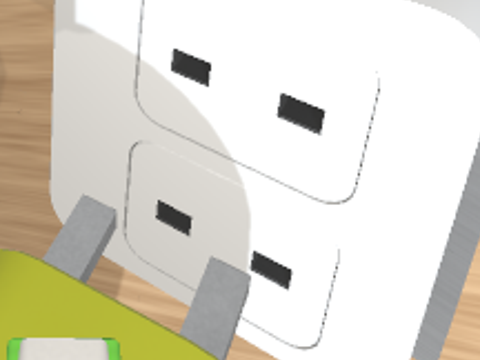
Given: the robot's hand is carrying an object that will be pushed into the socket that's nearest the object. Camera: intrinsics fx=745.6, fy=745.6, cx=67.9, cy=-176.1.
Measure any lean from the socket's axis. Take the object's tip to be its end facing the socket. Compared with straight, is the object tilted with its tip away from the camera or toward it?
It's tilted with its tip toward the camera.
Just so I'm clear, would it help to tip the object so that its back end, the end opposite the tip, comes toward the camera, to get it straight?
Yes
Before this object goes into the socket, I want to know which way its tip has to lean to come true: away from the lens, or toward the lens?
Away from the lens
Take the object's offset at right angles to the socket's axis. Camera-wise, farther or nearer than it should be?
Farther
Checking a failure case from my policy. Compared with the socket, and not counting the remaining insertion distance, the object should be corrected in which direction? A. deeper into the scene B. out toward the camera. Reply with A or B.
B
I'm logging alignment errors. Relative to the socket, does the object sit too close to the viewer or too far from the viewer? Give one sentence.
It sits too far from the viewer.
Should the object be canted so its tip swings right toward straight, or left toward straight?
Right
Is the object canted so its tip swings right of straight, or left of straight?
Left
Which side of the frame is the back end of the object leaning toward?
Right
